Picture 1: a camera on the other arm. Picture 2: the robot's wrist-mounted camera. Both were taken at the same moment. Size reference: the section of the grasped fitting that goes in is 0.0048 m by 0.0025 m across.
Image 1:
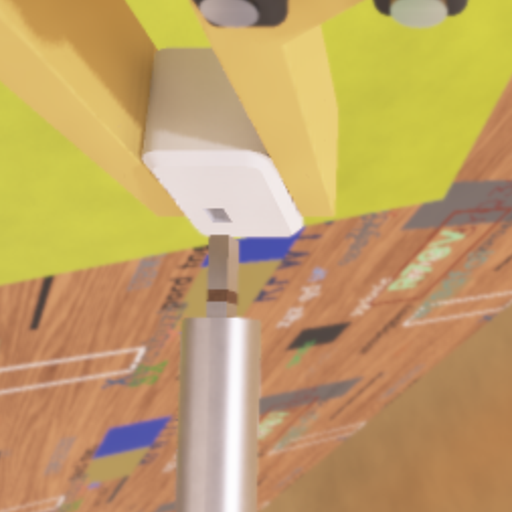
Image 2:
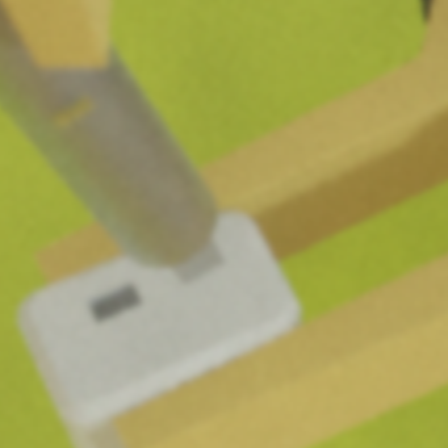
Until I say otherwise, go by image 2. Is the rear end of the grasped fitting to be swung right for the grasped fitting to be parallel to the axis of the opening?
Yes

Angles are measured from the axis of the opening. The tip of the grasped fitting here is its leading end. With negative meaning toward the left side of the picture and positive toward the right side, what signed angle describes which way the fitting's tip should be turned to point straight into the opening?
-11.7°

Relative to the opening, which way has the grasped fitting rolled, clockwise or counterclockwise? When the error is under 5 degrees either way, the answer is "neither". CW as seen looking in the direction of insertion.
neither

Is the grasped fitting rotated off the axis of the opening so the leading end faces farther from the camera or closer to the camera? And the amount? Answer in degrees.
Farther, 1.6 degrees

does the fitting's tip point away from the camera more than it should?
yes
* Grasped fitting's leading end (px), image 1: [224, 237]
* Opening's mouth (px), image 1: [217, 215]
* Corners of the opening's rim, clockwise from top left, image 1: [202, 208], [223, 208], [232, 222], [212, 222]
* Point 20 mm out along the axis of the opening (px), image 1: [206, 352]
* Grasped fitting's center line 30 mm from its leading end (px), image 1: [217, 471]
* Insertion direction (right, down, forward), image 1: [0.00, -0.96, 0.28]
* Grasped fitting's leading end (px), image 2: [200, 264]
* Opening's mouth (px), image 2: [114, 302]
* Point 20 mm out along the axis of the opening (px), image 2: [81, 203]
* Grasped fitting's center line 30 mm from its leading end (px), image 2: [94, 125]
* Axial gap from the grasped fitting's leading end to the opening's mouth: 7 mm
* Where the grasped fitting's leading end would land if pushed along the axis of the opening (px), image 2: [207, 296]
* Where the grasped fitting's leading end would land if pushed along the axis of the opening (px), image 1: [228, 189]
